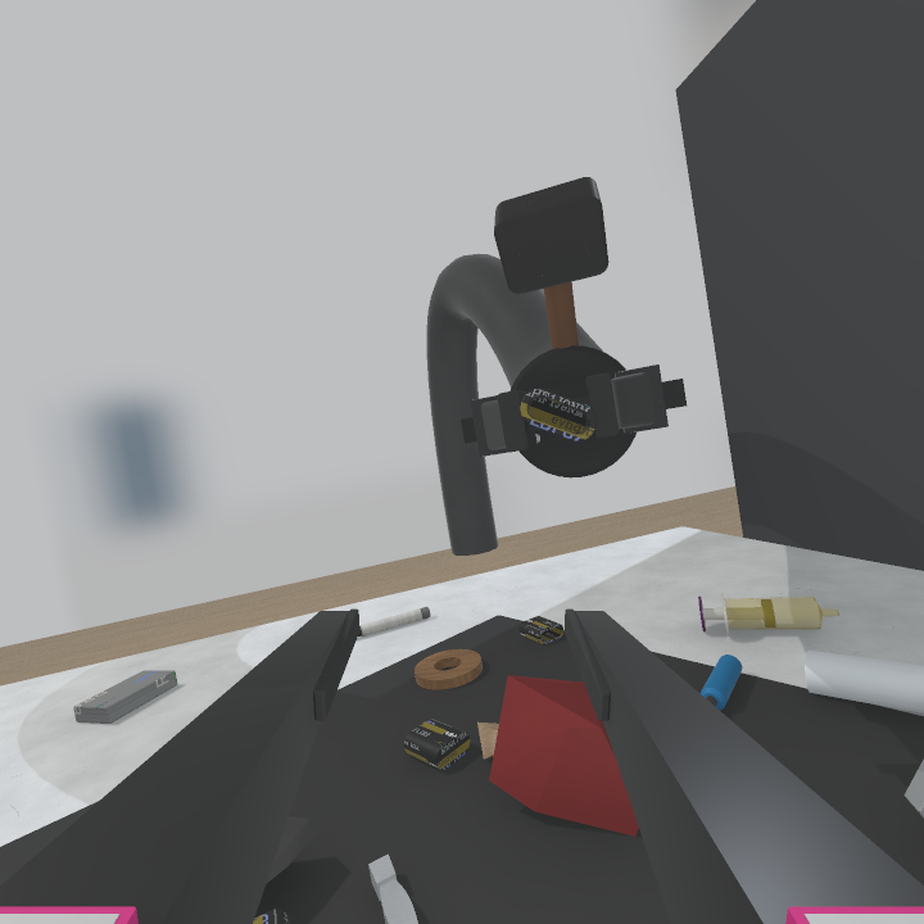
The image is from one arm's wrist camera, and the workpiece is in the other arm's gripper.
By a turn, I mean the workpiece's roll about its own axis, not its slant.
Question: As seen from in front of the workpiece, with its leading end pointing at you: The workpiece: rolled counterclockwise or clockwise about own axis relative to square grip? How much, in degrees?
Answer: 30.6° clockwise
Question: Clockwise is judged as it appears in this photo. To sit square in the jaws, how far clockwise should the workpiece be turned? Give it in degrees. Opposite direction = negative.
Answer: -30.6
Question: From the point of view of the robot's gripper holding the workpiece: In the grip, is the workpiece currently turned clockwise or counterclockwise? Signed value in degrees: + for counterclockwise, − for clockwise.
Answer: 30.6
